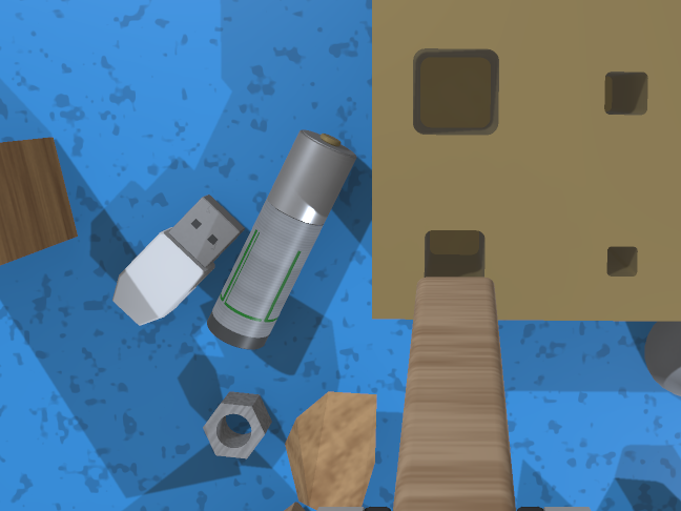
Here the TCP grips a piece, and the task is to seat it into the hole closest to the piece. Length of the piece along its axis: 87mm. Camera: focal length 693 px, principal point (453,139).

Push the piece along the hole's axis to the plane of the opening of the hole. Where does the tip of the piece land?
(455,260)

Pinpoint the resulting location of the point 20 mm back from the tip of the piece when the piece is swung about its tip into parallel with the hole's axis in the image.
(456,362)

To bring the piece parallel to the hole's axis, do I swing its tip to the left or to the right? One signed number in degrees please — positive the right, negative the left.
0

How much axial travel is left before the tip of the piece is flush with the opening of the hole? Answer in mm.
Can't tell exactly when looking along the axis: about 26 to 41 mm. A side view would settle it.

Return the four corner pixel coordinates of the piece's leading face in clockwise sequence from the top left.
(416,277), (494,277), (493,343), (417,343)

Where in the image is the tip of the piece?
(455,311)

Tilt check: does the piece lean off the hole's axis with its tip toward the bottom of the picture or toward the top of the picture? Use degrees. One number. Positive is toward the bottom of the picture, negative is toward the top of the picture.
-15

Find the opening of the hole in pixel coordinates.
(454,260)

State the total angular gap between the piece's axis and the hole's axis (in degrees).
15
